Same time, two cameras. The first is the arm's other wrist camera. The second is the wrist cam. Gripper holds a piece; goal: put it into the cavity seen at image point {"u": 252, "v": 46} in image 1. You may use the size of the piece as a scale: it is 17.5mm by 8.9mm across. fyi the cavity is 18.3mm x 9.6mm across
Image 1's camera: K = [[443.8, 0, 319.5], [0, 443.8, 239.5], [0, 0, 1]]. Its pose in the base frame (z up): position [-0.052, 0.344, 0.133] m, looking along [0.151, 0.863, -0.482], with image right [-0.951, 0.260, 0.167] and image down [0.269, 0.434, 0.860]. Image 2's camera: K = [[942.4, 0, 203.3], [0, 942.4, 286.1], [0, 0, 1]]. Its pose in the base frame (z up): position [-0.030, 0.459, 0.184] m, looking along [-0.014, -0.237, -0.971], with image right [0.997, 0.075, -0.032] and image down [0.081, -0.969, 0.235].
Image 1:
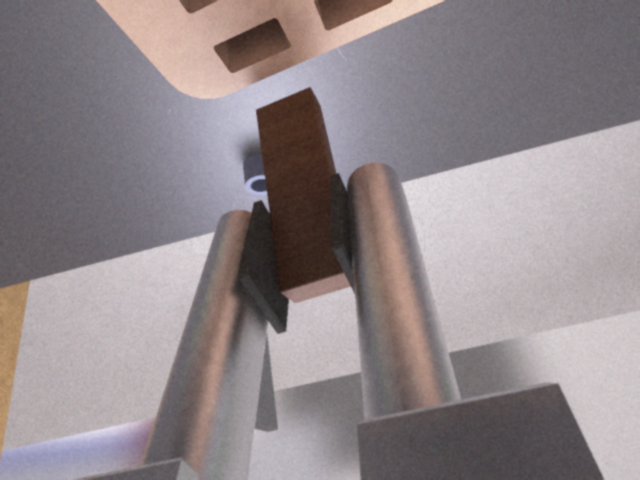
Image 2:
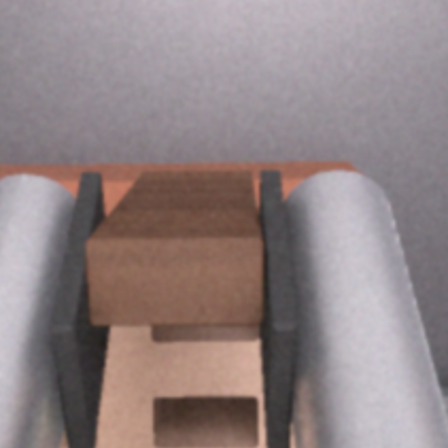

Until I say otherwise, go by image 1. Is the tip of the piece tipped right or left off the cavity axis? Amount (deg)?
0°

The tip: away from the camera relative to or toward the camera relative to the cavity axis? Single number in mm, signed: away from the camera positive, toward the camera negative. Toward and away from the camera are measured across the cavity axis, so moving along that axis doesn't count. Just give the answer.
19

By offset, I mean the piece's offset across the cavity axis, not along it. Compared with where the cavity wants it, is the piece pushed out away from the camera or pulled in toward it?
Pushed out

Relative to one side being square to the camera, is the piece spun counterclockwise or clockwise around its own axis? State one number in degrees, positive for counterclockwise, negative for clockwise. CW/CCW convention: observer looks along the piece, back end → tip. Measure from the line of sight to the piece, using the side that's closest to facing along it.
16

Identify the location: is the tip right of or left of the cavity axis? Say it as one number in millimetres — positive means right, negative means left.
7
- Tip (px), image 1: (288, 108)
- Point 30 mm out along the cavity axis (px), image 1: (265, 133)
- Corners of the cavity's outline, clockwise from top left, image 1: (211, 46), (276, 16), (292, 47), (231, 74)
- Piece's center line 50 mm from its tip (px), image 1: (316, 258)
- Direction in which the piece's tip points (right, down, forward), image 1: [-0.17, -0.86, 0.48]
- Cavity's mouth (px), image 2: (204, 314)
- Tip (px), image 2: (197, 198)
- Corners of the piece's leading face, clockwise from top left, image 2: (141, 171), (252, 170), (252, 226), (142, 226)
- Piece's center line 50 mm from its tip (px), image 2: (178, 266)
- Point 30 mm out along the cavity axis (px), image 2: (197, 372)
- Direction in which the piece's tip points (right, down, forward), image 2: [0.03, -0.24, 0.97]
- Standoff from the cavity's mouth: 4 mm
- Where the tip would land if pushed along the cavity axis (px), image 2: (198, 195)
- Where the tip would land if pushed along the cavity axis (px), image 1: (286, 98)
